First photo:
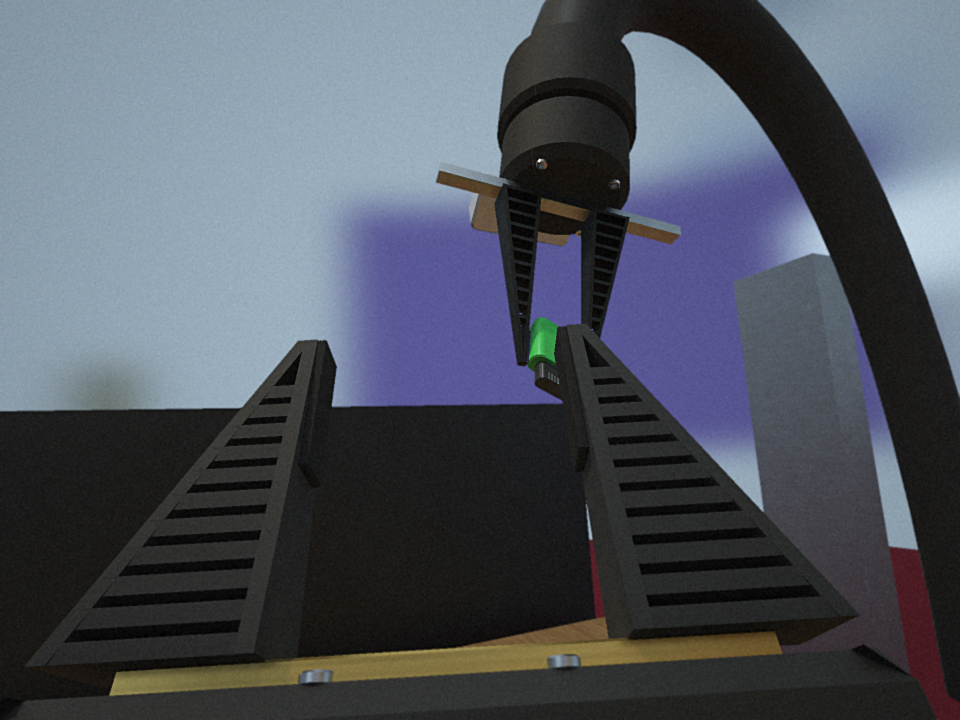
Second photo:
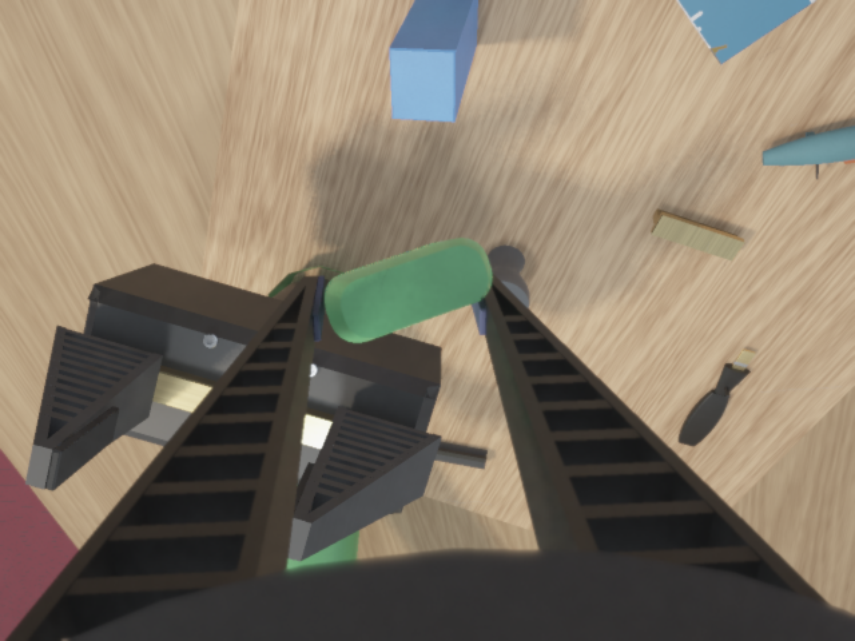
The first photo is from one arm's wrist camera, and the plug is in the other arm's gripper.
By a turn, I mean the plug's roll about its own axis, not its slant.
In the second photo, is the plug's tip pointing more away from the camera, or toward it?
Away

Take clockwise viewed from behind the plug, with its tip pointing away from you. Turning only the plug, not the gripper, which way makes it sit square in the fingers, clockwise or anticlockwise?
Clockwise
